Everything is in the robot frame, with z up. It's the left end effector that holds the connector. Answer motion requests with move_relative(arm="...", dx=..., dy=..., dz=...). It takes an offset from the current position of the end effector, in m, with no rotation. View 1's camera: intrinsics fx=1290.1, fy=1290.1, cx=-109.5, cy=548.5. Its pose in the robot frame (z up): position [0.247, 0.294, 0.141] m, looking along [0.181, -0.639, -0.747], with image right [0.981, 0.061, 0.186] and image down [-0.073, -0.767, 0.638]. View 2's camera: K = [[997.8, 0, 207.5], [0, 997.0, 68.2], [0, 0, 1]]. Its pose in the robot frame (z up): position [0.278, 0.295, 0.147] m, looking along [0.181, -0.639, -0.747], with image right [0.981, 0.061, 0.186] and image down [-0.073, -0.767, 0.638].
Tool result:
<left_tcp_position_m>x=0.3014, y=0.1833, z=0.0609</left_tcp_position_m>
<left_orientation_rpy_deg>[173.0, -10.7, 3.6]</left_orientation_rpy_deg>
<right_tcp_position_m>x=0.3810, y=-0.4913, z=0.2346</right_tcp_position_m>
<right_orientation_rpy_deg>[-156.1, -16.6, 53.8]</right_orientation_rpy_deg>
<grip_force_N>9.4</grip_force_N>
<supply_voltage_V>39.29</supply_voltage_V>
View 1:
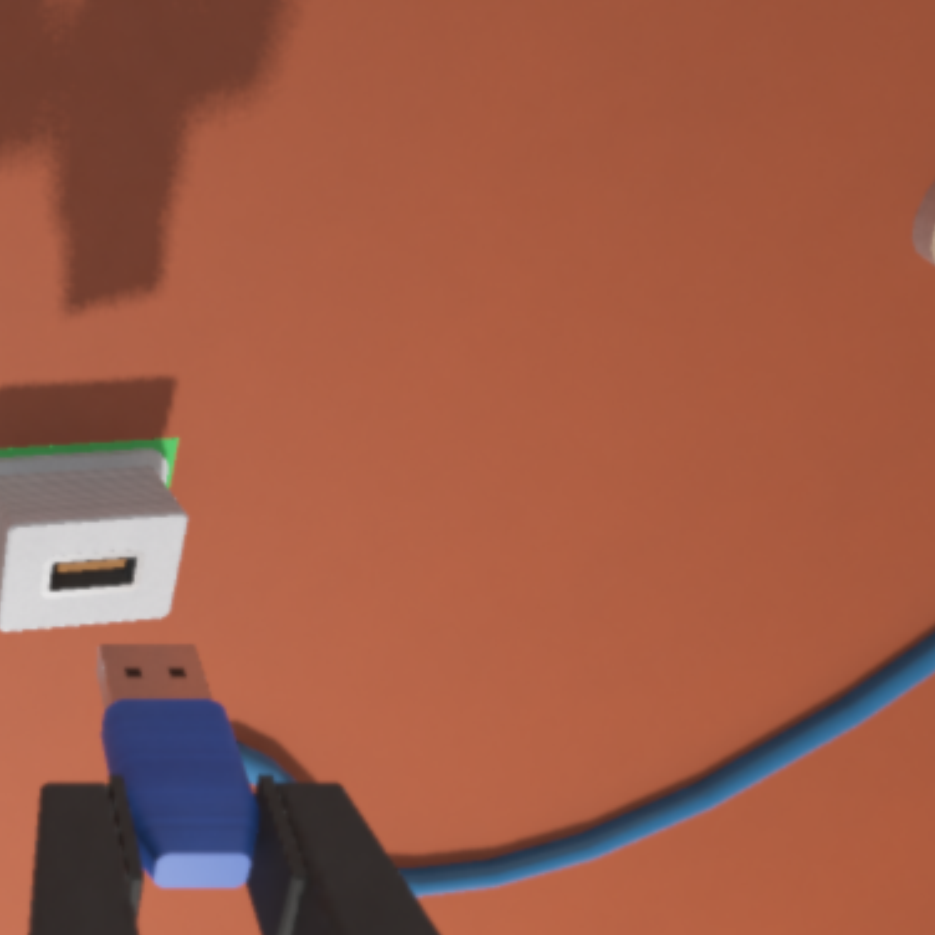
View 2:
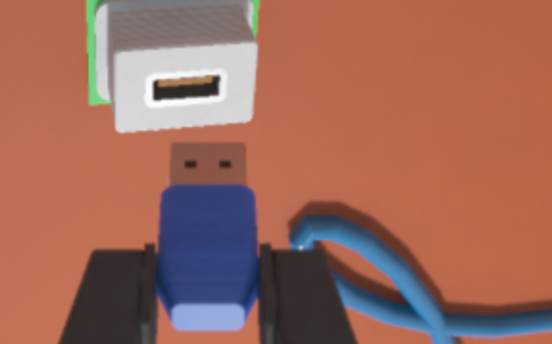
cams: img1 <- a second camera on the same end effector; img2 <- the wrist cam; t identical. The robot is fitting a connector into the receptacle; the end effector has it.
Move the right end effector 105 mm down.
move_relative(arm="right", dx=0.0000, dy=0.0000, dz=-0.1050)
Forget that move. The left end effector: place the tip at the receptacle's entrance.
move_relative(arm="left", dx=0.0000, dy=-0.0034, dz=-0.0199)
